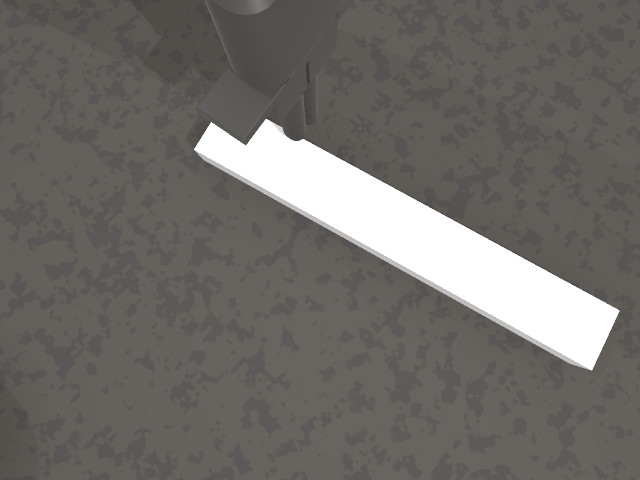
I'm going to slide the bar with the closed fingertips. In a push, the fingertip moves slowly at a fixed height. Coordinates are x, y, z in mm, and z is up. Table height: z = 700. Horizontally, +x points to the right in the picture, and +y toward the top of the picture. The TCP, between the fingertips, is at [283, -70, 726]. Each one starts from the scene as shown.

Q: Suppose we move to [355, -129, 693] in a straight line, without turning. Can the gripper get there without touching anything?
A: No

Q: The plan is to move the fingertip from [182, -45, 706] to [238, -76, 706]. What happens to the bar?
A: It slides along with almost no turn.

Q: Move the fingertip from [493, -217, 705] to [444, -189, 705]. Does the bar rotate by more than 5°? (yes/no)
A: no
